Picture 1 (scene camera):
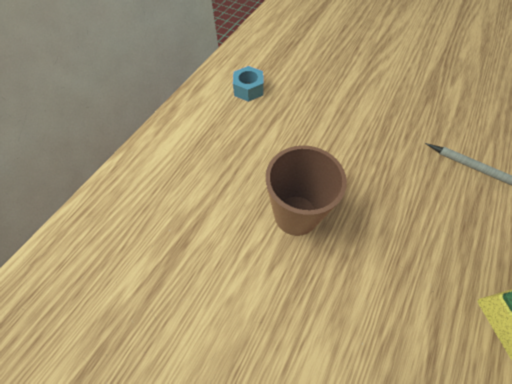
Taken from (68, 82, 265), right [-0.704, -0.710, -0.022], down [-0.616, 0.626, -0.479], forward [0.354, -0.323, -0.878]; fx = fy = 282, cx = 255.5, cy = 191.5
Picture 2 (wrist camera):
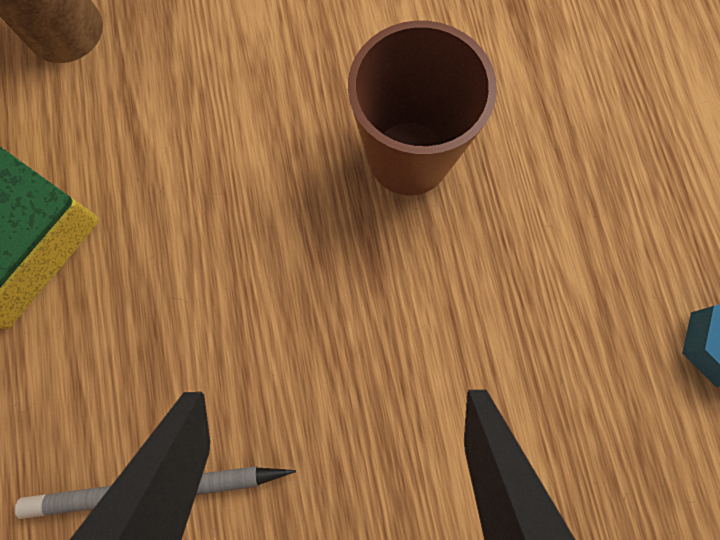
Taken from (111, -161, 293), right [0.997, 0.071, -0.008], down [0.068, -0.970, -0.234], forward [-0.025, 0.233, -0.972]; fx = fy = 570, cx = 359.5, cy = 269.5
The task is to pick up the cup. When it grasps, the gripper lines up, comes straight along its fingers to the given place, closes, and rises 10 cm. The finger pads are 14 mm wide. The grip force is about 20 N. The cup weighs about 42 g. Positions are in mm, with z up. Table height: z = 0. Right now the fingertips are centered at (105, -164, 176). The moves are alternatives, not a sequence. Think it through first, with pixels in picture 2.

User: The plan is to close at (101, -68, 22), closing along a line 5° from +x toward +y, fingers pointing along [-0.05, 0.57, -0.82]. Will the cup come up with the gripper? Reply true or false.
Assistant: Open fingertips: (307, 214) and (409, 213)
Their height above the table: 22 mm
Way in: clear.
Between the pads: nothing. They close 10 mm to the side of it.
Answer: false

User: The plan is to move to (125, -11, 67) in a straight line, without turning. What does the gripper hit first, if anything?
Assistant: Path of the gripper's tip: (336, 417) to (420, 63)
Height above the table: 176 mm to 67 mm
After 175 mm, a finger hits the cup at (355, 88).
Answer: The cup
